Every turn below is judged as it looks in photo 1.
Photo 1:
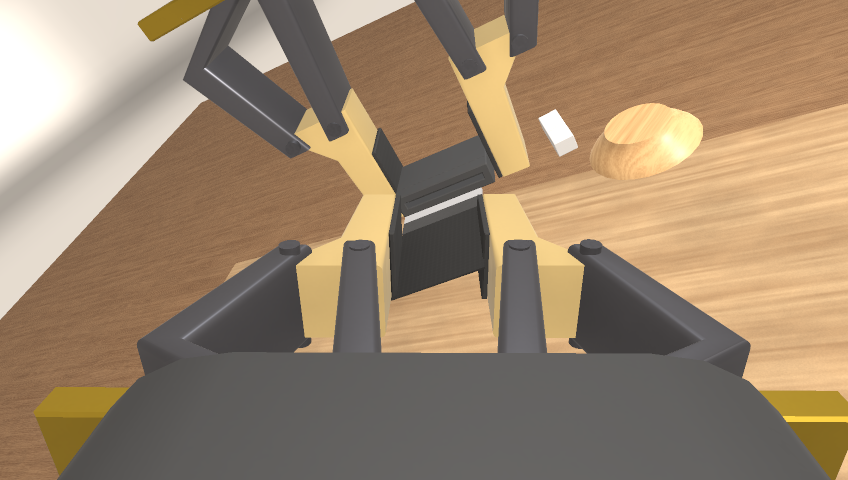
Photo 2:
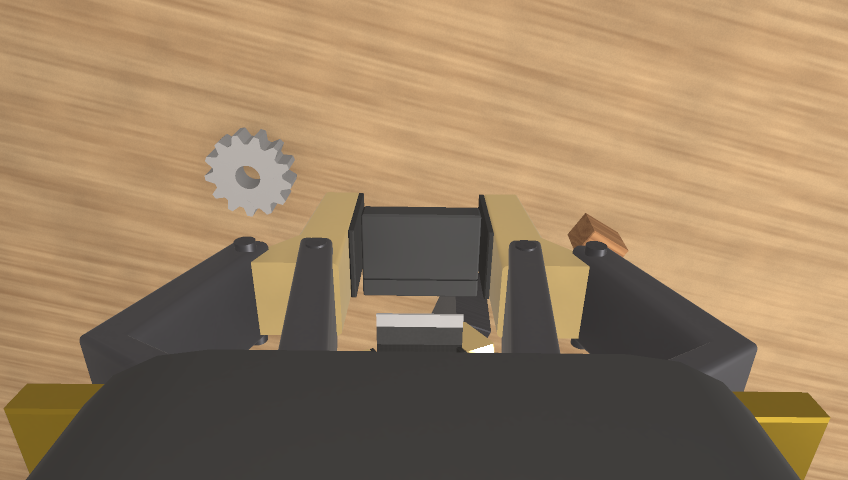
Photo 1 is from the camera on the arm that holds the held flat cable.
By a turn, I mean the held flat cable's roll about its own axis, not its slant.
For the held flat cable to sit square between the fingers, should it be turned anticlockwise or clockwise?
clockwise
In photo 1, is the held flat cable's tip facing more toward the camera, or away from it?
away
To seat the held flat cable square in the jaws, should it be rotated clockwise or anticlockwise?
clockwise
